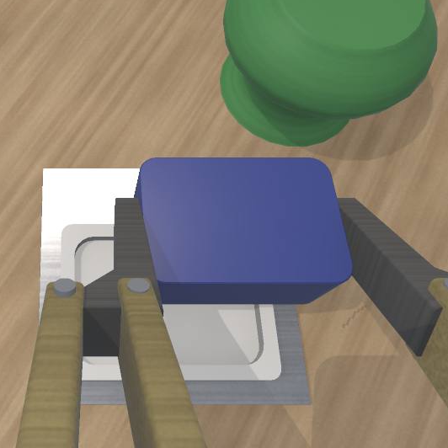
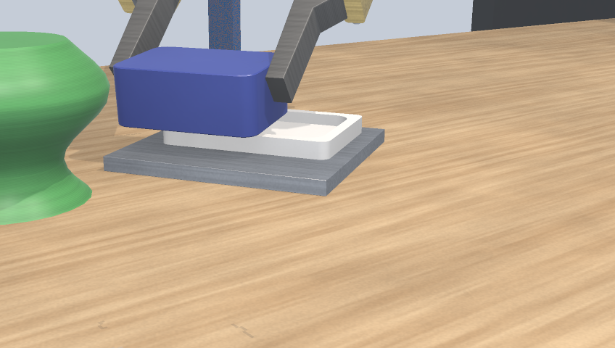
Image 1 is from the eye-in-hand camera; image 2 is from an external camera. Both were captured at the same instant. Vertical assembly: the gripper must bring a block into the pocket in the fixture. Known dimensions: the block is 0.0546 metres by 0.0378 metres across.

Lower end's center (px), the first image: [221, 244]
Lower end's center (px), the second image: [204, 117]
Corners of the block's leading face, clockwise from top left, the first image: [131, 190], [298, 190], [321, 304], [136, 304]
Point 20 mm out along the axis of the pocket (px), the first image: [177, 283]
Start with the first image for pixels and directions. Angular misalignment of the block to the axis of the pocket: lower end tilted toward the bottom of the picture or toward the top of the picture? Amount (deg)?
Down, 4 deg
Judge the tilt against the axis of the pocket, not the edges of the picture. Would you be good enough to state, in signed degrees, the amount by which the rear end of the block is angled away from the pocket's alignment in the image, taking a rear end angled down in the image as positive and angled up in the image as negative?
-4°
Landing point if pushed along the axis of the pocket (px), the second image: [204, 125]
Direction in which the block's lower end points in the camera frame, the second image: [0.02, 0.94, 0.35]
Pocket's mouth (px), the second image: [265, 120]
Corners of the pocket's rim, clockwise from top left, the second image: [175, 125], [219, 105], [350, 116], [319, 138]
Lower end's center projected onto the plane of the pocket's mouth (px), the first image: [219, 247]
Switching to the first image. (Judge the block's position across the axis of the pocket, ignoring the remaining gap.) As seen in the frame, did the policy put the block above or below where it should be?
Above
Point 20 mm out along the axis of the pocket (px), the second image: [265, 68]
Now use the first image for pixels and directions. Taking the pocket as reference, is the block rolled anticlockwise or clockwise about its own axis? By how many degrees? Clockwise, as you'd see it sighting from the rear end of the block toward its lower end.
0 deg
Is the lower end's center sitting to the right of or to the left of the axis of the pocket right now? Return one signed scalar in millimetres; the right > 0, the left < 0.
17.8
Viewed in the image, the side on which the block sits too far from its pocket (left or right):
Right
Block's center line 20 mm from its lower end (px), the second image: [201, 64]
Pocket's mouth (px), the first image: [166, 297]
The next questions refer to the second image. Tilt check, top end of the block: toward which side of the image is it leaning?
Left
